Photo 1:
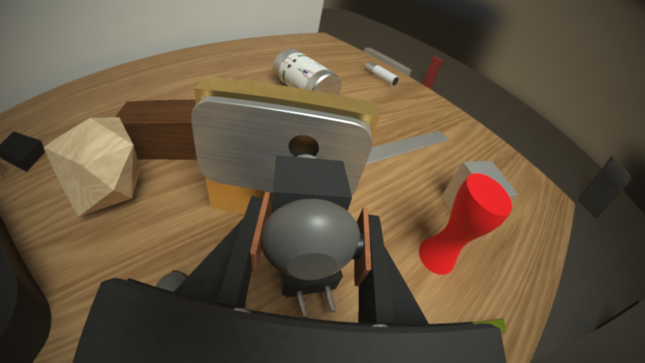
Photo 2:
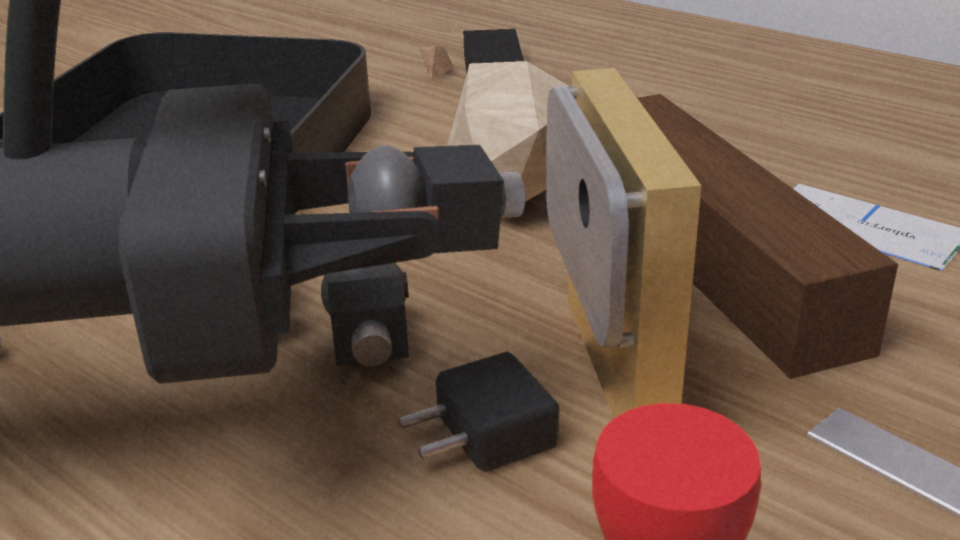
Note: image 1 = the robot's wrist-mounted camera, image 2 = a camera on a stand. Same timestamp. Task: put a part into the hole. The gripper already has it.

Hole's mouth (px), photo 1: (303, 147)
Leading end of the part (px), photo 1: (305, 166)
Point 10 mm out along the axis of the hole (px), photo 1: (301, 158)
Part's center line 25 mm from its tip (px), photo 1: (307, 201)
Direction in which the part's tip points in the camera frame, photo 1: [-0.09, -0.64, 0.76]
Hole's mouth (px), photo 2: (584, 203)
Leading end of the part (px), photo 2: (518, 194)
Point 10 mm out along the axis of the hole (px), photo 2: (556, 205)
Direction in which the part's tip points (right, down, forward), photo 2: [0.96, -0.07, 0.26]
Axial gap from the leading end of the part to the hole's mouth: 24.1 mm
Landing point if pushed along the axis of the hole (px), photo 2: (586, 188)
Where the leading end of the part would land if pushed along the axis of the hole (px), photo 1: (309, 138)
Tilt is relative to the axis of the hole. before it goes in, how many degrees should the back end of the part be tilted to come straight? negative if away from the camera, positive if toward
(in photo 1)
-6°
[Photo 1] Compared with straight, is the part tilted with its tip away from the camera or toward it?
It's tilted with its tip away from the camera.
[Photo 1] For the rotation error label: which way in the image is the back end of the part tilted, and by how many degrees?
Right, 7°
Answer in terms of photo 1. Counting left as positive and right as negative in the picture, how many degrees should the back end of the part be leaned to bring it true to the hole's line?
7°
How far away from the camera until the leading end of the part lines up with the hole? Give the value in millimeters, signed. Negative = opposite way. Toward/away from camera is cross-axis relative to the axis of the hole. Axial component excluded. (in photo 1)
7.1
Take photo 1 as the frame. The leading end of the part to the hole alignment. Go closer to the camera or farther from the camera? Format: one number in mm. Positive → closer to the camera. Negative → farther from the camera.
-7.1
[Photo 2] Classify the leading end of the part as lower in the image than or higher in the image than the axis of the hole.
Higher
